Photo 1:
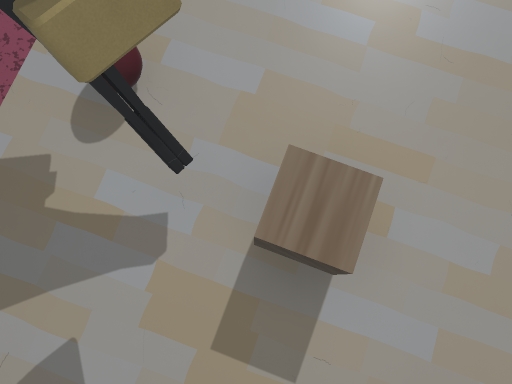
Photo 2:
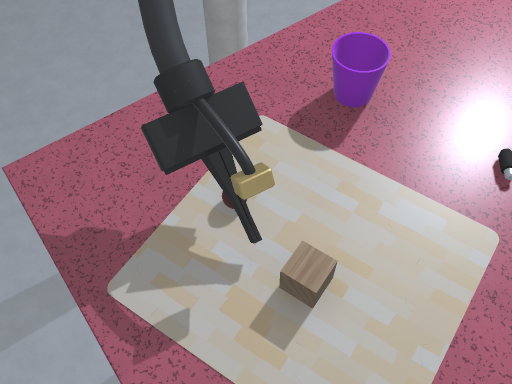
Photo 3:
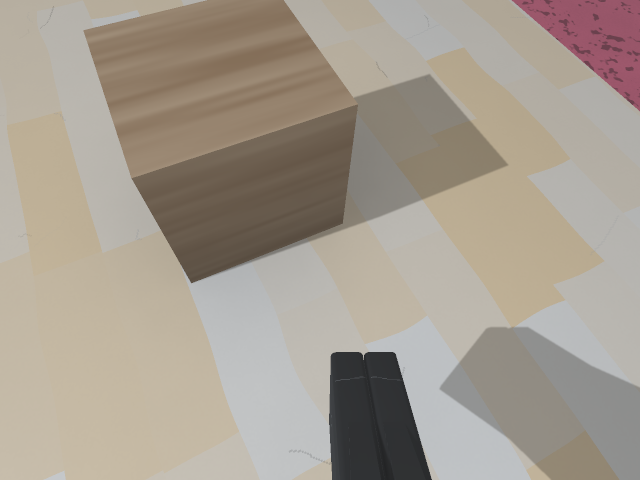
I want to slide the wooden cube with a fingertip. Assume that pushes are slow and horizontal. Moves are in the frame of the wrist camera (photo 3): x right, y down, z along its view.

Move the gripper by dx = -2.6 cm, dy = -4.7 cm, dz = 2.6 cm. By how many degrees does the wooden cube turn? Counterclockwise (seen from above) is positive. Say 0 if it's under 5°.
0

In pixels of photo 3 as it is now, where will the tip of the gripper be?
(247, 163)

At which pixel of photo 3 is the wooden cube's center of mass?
(230, 139)

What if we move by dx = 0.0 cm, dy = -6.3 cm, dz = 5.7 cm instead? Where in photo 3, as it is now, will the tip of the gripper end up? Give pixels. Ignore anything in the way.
(344, 132)

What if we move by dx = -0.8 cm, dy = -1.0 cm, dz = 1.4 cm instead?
(320, 323)

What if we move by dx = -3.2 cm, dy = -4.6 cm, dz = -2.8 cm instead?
(128, 104)

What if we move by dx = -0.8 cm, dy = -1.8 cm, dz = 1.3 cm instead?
(317, 284)

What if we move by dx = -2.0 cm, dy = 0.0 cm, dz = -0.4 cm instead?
(255, 395)
